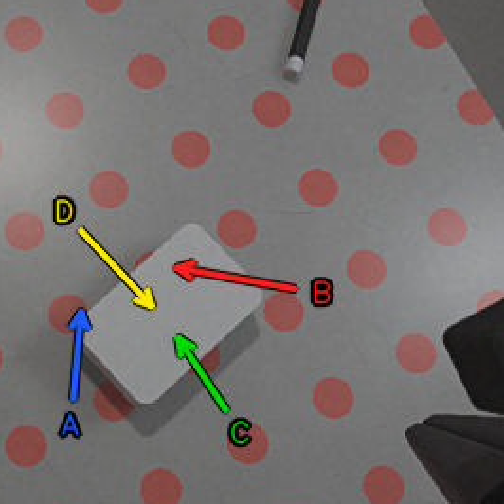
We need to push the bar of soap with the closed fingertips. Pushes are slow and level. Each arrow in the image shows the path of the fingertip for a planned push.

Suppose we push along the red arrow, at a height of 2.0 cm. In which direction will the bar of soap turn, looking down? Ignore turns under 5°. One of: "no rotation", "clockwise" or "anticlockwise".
anticlockwise
